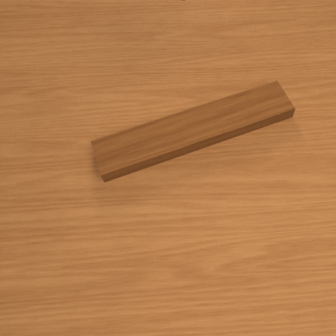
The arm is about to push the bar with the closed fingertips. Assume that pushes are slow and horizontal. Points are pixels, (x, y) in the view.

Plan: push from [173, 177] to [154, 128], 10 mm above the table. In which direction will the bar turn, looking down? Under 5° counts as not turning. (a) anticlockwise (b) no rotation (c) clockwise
c
